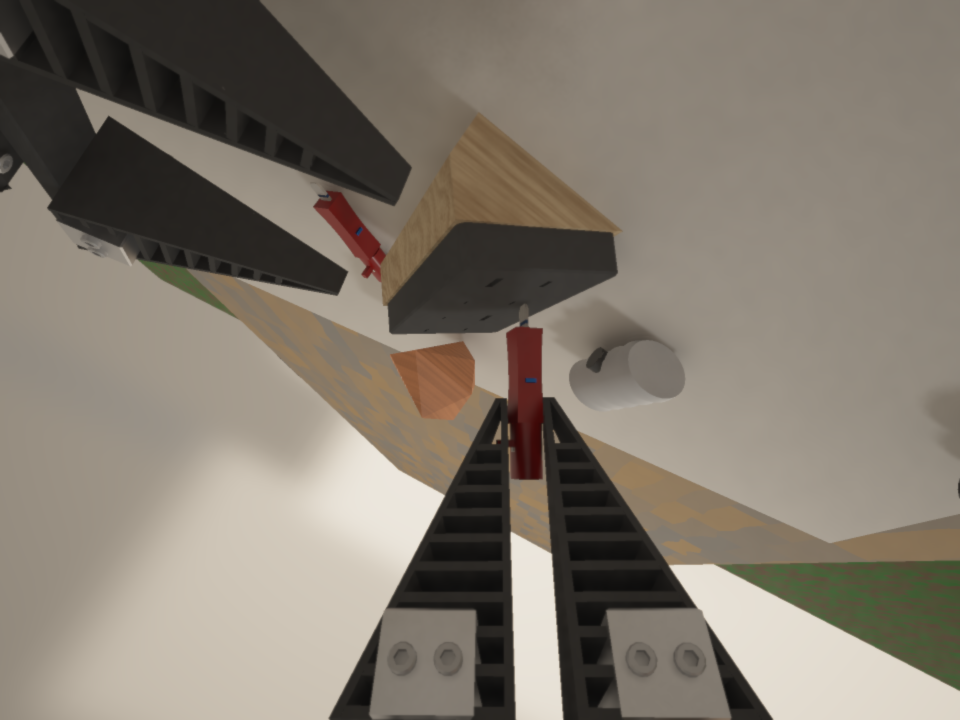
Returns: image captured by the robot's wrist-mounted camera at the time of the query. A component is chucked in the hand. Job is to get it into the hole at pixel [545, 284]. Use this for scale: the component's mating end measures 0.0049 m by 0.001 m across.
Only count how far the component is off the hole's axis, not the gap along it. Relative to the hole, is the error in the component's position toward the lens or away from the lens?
Away from the lens
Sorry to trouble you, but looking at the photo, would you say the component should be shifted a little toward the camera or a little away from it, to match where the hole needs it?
toward
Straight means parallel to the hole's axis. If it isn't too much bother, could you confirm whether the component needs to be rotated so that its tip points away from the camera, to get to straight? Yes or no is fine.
No
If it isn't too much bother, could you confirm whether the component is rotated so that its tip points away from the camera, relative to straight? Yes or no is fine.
Yes
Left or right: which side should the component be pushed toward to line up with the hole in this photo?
right
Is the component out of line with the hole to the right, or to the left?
left
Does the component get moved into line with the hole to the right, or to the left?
right
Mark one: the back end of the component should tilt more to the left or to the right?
right
